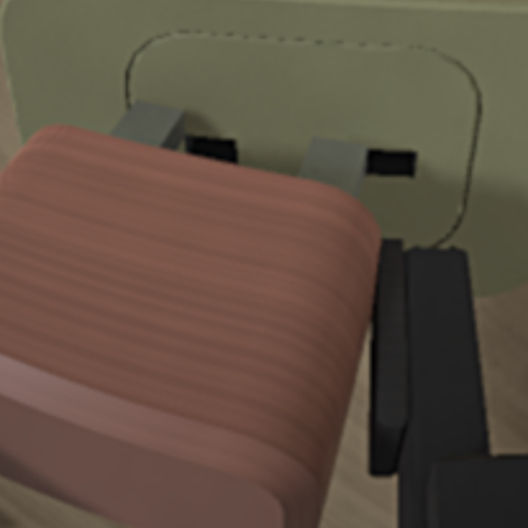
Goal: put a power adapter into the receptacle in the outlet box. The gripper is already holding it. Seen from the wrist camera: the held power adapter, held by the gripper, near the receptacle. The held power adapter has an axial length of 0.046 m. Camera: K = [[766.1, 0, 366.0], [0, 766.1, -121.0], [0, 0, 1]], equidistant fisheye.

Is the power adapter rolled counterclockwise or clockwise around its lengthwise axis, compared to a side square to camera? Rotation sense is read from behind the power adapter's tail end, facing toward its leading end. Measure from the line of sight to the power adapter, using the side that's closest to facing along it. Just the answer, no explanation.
Counterclockwise

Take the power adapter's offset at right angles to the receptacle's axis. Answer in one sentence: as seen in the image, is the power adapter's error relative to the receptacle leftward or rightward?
Its error is leftward.

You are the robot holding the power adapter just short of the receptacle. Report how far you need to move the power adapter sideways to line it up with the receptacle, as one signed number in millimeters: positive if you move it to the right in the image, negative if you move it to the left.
+7 mm

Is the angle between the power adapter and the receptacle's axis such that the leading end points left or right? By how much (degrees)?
9° right

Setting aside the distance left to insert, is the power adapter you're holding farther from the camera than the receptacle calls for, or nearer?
Nearer

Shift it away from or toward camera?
Away

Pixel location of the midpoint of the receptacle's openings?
x=299, y=158

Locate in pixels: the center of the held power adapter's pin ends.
x=248, y=134

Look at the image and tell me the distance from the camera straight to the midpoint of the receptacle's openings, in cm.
9.6 cm

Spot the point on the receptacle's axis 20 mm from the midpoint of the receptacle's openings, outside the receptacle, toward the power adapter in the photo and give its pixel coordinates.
x=282, y=277

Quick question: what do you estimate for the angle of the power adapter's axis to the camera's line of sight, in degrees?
42

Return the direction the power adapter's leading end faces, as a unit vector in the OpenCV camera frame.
[0.17, -0.31, 0.93]

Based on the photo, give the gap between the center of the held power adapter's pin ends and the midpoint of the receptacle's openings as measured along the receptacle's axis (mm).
2

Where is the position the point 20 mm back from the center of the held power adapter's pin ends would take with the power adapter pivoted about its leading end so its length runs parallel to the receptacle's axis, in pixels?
x=219, y=256

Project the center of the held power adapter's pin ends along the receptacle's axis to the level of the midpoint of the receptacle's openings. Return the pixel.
x=251, y=122
